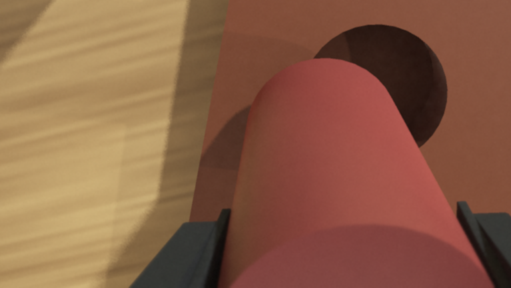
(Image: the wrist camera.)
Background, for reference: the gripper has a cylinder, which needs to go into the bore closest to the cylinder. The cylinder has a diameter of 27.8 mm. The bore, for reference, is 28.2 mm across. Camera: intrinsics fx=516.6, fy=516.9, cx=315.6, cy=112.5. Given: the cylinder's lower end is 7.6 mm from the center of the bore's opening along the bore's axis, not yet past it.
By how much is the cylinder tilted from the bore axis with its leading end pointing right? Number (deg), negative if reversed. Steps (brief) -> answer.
Leading end at [322, 131]
30 mm back along its center line: [338, 225]
If it were straight, that would be at [318, 210]
The difference has a component of 17.4 px right
At about 7.71 px/mm, that's 17.4 / 7.71 = 2.3 mm
Its rear end leans asin(2.3 / 30) = 4° that way, so its leading end points left
Answer: -4
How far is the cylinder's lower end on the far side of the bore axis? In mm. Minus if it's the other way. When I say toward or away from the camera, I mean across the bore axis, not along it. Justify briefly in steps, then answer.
Leading end at [322, 131], bore at [374, 97]
Gap along the axis ≈ 7.6 mm
Pushed straight in, it lands at [323, 118]
Its miss has a component of 15.8 px farther from the camera
Scale that way ≈ 4.86 px/mm
Offset = 15.8 / 4.86 = 3.3 mm
Answer: +3.3
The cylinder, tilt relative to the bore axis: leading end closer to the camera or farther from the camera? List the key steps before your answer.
If it were straight, the cylinder would be seen about 20° from end-on
It's seen about 24° from end-on
Its rear end leans 24 - 20 = 4° farther from the camera, so its leading end points closer to the camera
Answer: Closer
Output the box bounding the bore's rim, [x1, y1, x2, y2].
[302, 24, 447, 163]
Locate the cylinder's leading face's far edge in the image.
[330, 195]
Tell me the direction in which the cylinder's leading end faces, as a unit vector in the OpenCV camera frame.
[-0.05, -0.38, 0.92]
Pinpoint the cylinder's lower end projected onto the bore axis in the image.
[377, 108]
